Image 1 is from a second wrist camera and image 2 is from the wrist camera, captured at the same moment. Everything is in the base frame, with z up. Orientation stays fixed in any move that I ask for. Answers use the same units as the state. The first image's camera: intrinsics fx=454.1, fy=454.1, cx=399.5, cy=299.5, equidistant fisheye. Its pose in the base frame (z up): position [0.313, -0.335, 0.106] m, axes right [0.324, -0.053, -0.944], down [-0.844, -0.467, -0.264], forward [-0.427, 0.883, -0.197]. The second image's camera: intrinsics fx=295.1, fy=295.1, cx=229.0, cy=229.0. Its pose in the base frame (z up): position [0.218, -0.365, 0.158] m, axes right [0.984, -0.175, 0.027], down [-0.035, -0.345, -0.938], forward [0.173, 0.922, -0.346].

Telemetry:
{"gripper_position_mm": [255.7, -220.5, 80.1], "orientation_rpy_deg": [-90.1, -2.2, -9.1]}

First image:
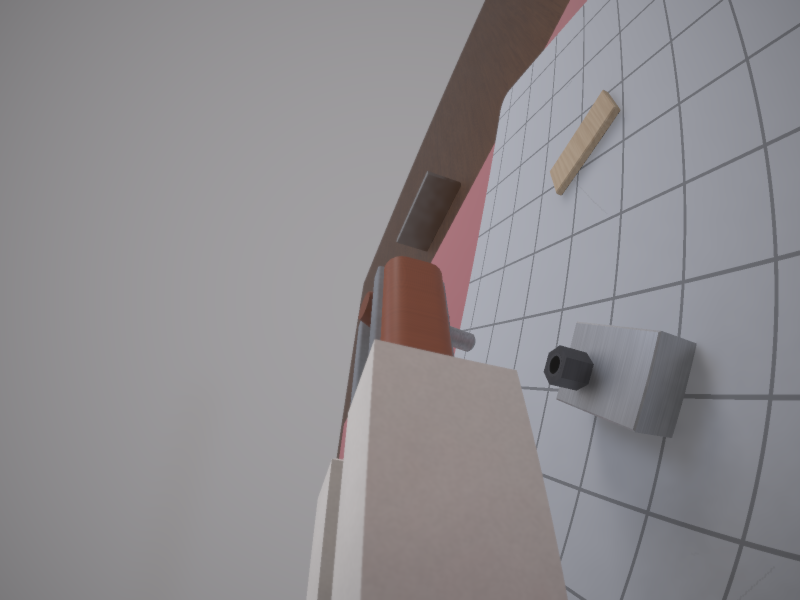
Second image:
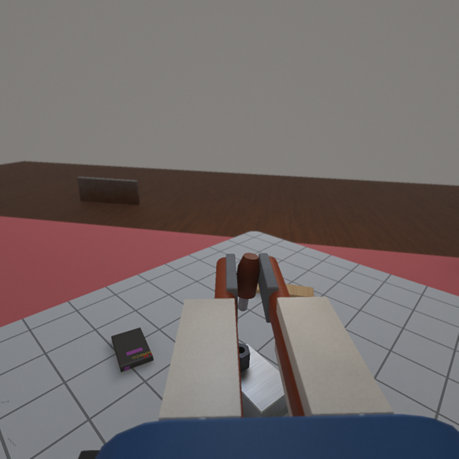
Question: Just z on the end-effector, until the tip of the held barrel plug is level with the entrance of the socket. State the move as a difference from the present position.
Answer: [0.0, 0.0, -29.4]

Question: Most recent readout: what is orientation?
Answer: [-90.1, -2.2, -9.1]

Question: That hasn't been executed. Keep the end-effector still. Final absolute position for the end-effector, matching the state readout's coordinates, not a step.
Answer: [255.7, -220.5, 80.1]
